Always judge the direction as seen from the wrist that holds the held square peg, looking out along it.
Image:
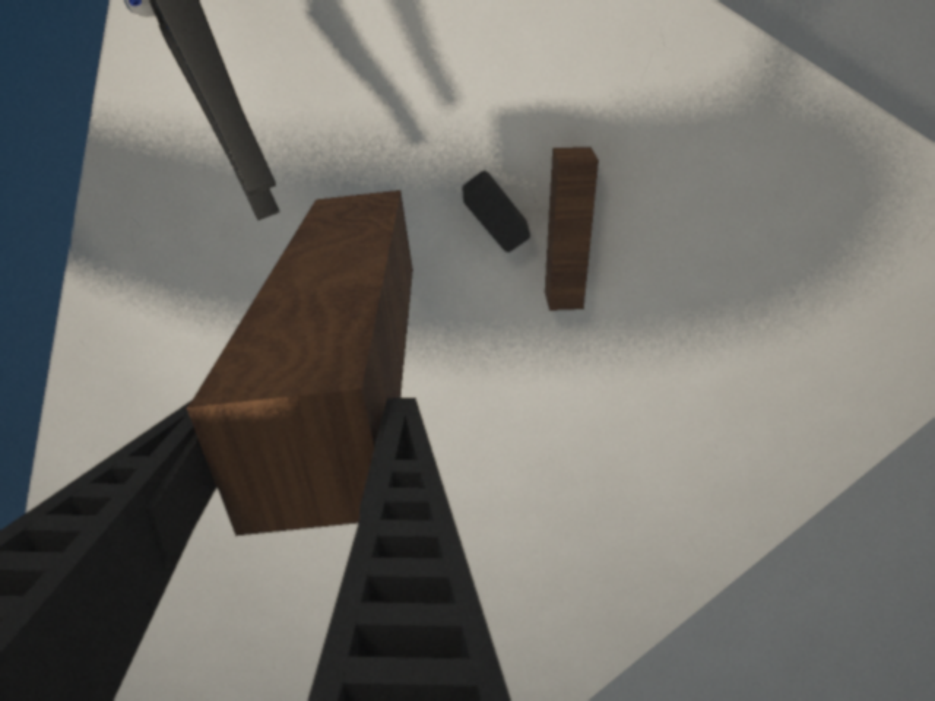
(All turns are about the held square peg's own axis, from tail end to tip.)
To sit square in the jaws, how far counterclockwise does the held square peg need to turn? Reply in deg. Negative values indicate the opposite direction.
-6
